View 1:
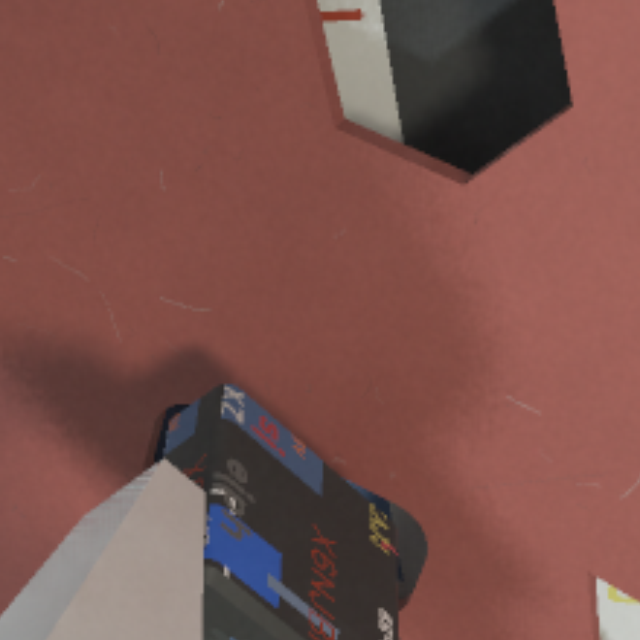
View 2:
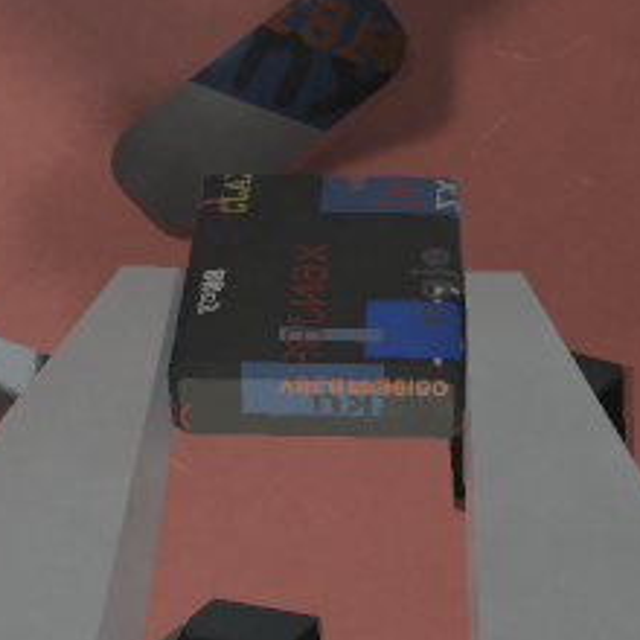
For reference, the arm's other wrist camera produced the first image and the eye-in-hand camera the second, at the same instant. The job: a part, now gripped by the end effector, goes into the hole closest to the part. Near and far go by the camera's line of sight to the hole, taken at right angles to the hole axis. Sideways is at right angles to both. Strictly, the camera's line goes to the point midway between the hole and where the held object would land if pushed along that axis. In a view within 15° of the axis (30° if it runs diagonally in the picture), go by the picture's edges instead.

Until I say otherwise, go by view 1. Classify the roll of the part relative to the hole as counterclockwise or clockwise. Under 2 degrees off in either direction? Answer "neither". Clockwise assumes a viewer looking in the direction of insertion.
clockwise

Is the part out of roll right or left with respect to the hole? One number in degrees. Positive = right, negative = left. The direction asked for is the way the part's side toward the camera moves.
33

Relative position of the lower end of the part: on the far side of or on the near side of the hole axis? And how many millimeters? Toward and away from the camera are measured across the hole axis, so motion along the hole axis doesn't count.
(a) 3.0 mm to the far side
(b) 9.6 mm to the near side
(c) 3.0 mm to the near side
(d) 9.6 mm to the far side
b

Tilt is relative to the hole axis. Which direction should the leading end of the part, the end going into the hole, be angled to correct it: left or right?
right

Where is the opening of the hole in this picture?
(280, 510)

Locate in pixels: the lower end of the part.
(285, 472)

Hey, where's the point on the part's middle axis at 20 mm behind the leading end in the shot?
(275, 623)

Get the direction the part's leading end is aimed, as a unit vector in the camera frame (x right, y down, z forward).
[0.02, -0.52, 0.85]

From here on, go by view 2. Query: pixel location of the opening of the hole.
(265, 109)

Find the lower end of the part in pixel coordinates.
(331, 203)

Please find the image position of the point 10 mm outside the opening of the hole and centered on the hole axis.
(288, 152)

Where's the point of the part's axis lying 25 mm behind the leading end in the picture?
(317, 399)

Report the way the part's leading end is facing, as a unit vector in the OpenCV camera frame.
[0.02, -0.52, 0.85]

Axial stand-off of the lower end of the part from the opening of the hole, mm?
5.7 mm

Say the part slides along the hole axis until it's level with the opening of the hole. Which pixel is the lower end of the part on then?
(317, 177)

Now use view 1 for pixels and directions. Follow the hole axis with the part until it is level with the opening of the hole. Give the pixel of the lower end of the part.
(308, 442)
